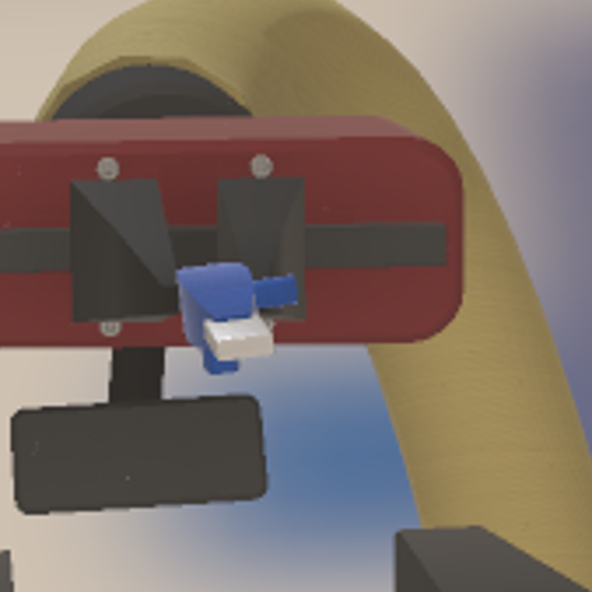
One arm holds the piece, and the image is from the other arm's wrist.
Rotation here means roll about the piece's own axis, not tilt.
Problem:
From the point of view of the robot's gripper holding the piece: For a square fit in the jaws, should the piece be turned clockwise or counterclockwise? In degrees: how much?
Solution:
counterclockwise, 7°
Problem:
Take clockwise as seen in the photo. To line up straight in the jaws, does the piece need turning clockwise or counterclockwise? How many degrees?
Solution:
clockwise, 7°
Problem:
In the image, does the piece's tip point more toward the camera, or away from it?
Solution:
toward
